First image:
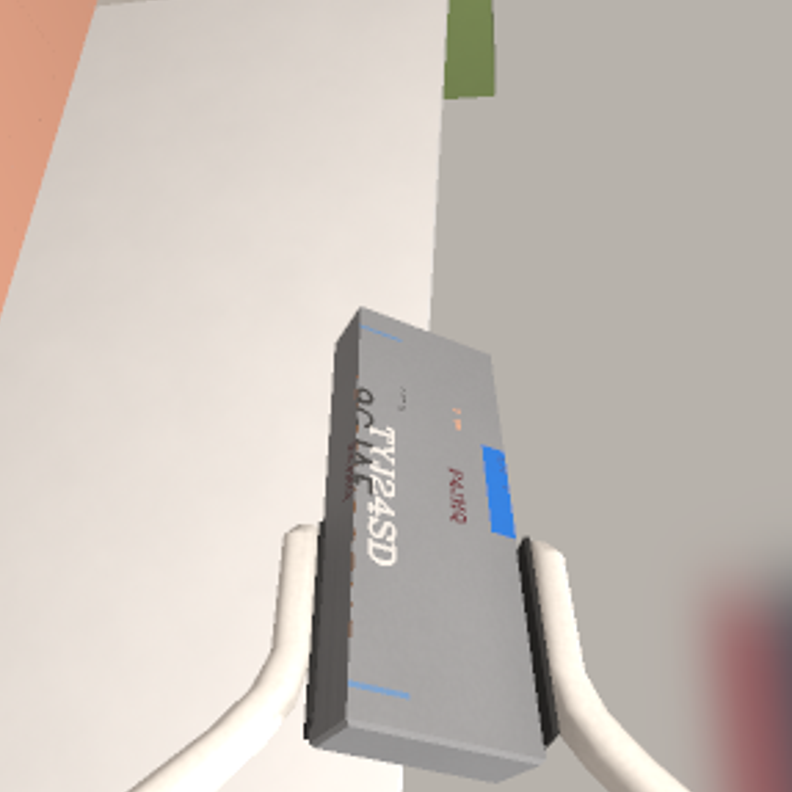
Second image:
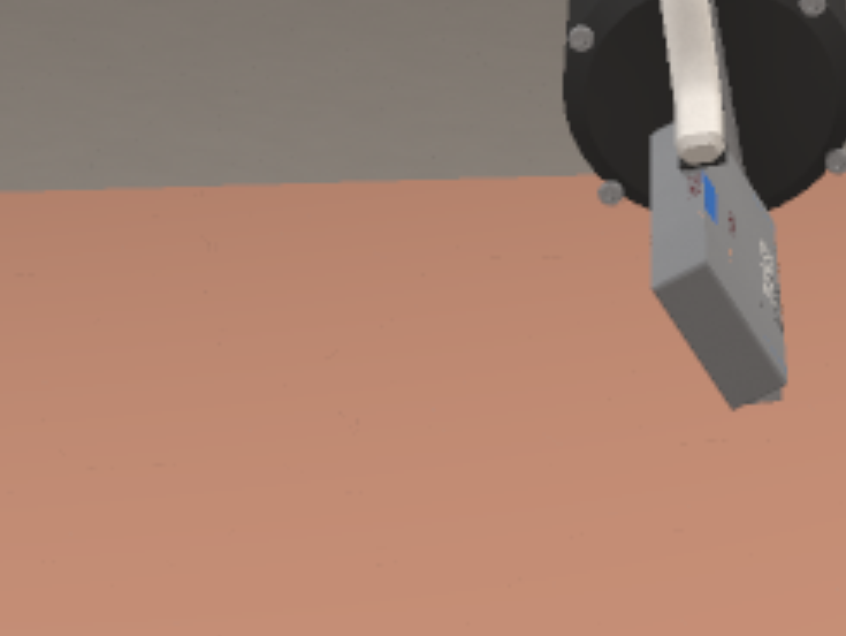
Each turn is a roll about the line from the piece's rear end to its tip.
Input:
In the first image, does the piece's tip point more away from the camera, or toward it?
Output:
Away

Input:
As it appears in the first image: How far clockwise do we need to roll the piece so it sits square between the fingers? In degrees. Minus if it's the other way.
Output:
-21

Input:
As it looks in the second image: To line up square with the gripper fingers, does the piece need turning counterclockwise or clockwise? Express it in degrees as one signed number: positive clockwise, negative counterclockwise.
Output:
21

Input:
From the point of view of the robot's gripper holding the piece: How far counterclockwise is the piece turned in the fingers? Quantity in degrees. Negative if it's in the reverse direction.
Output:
-21
